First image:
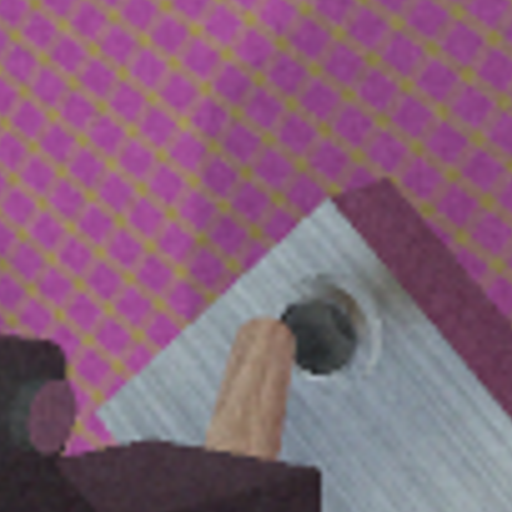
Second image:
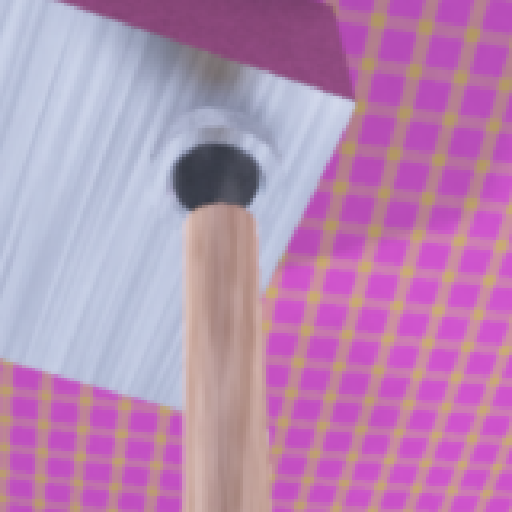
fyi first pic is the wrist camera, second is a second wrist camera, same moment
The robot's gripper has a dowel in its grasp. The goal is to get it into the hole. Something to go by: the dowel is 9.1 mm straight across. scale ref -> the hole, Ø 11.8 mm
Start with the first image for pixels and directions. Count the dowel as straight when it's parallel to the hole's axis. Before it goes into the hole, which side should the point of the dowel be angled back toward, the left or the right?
It should be angled back toward the right.

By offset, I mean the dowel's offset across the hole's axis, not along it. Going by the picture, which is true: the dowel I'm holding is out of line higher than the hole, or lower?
higher

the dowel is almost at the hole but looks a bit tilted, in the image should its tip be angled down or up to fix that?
its tip should be angled down.

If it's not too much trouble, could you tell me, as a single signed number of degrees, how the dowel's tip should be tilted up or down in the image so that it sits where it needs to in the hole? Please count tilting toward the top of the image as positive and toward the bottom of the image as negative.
-7°
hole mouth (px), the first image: [316, 339]
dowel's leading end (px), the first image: [264, 346]
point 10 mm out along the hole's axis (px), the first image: [294, 353]
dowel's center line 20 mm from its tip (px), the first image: [251, 402]
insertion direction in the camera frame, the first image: [0.33, -0.05, 0.94]
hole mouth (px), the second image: [215, 185]
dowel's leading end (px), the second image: [220, 227]
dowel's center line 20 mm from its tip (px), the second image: [224, 368]
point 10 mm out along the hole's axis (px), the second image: [215, 226]
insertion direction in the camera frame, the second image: [-0.01, -0.52, 0.86]
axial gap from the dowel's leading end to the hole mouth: 15.3 mm
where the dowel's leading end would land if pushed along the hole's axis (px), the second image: [220, 163]
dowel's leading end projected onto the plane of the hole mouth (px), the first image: [300, 324]
